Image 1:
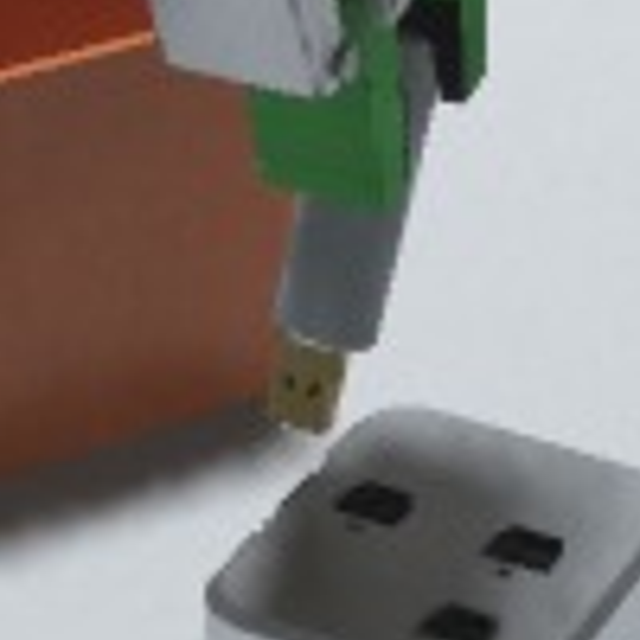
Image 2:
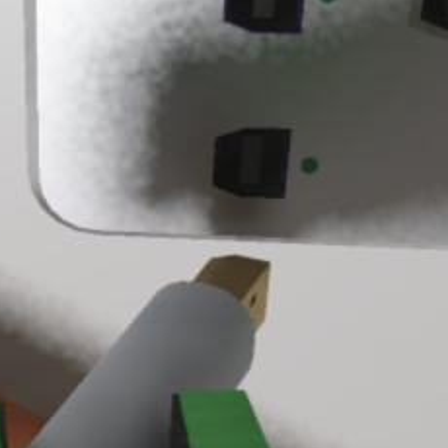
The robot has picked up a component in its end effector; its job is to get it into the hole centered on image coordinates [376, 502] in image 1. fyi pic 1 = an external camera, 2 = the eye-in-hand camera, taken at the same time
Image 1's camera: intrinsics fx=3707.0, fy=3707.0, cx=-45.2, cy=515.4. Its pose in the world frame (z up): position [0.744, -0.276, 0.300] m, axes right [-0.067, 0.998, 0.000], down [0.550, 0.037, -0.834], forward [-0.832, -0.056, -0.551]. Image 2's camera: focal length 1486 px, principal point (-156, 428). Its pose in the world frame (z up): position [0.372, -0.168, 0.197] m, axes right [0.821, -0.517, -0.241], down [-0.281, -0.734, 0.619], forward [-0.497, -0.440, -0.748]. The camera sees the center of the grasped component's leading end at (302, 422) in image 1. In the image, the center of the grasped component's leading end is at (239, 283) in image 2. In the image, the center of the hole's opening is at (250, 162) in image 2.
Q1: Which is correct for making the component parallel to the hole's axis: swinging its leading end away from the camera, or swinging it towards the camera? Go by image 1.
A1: away
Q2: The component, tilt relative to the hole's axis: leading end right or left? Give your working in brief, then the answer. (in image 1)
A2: Leading end at (302, 422)
20 mm back along its center line: (336, 277)
If it were straight, that would be at (310, 290)
The difference has a component of 24.8 px right
At about 7.77 px/mm, that's 24.8 / 7.77 = 3.2 mm
Its rear end leans asin(3.2 / 20) = 9° that way, so its leading end points left
Answer: left
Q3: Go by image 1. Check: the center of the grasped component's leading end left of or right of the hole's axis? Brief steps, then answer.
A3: Leading end at (302, 422), hole at (376, 502)
Gap along the axis ≈ 8.8 mm
Pushed straight in, it lands at (299, 478)
Its miss has a component of 79.3 px left
Scale that way ≈ 7.6 px/mm
Offset = 79.3 / 7.6 = 10.4 mm
Answer: left
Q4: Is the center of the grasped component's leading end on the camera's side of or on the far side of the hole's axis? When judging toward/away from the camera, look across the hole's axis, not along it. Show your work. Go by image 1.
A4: Image 1: leading end at (302, 422), hole at (376, 502)
Image 2: leading end at (239, 283), hole at (250, 162)
Let g be the gap along the axis, d the offset away from image 1's camera, and s the offset to the right in image 1
s ≈ -10.4 mm
In image 1 it looks 9.9 mm out along the axis: 0.84 g + 0.54 d + 0.01 s = 9.9
In image 2 it looks -0.3 mm across the axis (right is positive): -0.92 d - 0.39 s = -0.3
Solving: g = 8.9 mm, d = 4.7 mm
Answer: far side
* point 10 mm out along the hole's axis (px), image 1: (381, 438)
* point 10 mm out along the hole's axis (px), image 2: (247, 205)
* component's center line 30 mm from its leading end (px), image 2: (139, 415)
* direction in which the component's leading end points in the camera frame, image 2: [0.53, -0.53, 0.66]
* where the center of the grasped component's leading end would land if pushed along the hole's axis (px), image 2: (242, 245)
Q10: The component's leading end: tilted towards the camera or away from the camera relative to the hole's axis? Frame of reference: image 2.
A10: away
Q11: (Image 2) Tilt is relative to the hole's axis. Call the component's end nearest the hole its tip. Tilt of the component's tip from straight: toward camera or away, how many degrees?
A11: Away, 2°
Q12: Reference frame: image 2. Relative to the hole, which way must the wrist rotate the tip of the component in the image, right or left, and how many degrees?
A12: Left, 18 degrees
